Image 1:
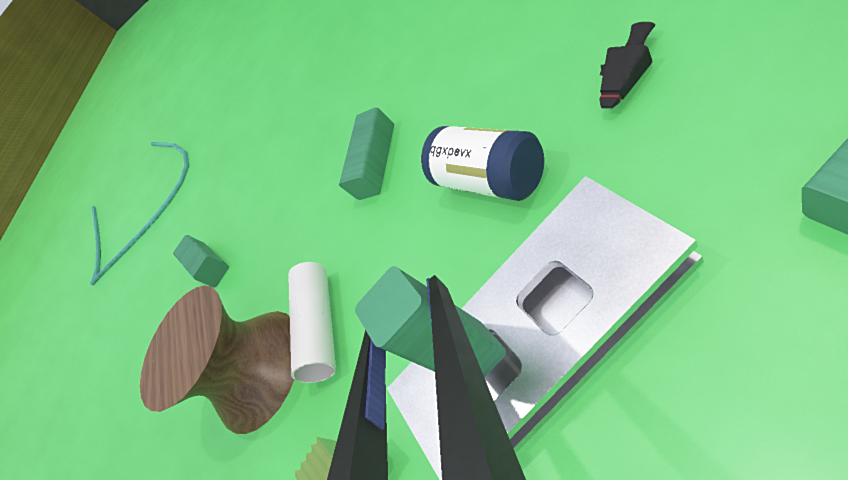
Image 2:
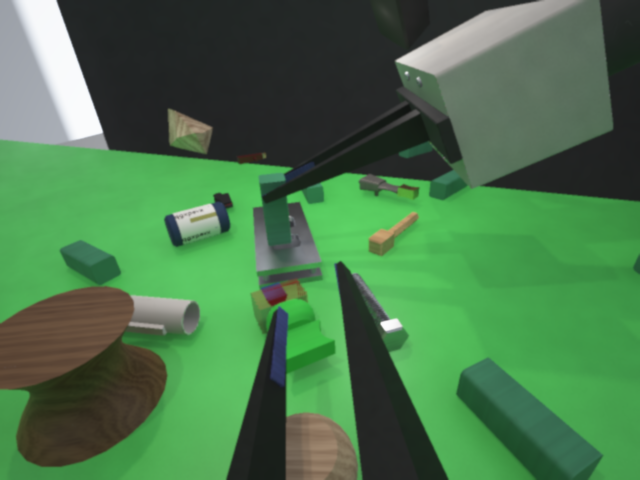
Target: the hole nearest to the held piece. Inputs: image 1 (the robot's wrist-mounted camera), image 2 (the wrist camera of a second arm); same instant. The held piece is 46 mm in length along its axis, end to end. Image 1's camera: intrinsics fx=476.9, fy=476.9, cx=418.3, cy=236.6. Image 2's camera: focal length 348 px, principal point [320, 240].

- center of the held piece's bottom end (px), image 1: [474, 353]
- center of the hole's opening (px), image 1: [485, 367]
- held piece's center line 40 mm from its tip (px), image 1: [400, 312]
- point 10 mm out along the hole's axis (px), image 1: [470, 359]
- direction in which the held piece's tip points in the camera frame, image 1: [0.57, 0.44, 0.69]
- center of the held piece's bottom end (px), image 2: [279, 238]
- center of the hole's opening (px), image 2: [286, 241]
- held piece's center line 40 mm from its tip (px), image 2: [272, 186]
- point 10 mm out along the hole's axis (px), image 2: [284, 229]
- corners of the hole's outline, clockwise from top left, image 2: [272, 237], [297, 233], [301, 246], [274, 250]
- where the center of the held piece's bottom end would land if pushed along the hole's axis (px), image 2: [279, 241]
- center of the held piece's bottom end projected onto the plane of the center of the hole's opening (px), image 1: [478, 355]
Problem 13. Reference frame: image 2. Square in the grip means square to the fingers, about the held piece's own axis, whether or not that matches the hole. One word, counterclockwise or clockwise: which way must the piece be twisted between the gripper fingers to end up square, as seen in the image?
clockwise
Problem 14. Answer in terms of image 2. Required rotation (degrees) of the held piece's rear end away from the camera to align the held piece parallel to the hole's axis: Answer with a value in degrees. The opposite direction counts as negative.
0.2
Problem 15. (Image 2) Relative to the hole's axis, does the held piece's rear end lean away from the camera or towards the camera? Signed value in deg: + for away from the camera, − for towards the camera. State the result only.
-0.2
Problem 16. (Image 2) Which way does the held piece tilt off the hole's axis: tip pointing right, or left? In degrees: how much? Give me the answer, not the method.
left, 0.3°
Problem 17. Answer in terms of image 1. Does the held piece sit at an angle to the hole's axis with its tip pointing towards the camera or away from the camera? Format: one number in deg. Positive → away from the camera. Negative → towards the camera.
0.2
